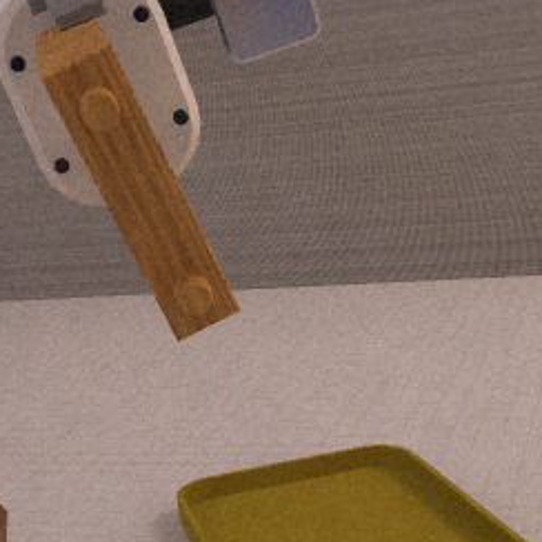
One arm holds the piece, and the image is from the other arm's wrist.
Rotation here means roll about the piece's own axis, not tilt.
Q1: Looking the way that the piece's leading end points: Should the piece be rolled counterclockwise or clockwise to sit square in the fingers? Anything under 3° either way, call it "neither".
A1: Counterclockwise

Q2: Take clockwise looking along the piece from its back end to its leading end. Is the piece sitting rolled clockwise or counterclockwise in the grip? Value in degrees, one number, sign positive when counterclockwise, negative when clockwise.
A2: -5

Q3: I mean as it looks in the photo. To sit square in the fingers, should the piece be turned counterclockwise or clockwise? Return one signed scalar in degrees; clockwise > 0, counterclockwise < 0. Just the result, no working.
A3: +5
